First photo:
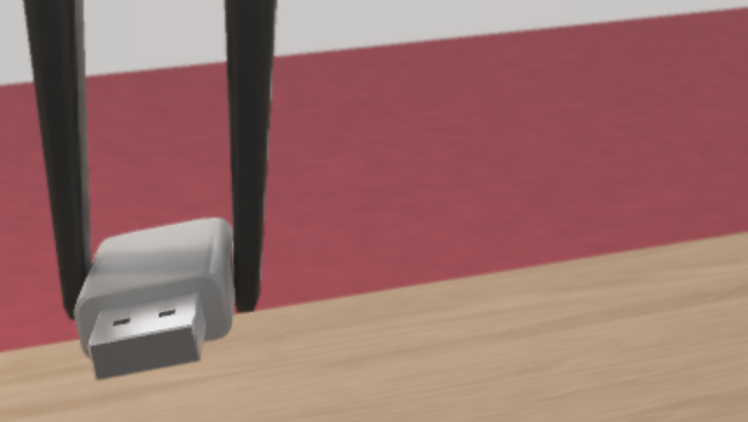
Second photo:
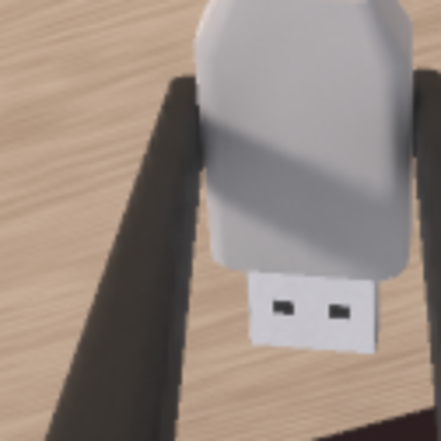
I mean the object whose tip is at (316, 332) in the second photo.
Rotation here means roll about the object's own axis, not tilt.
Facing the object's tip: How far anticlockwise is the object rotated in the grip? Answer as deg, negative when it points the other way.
+9
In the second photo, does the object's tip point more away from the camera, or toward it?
away
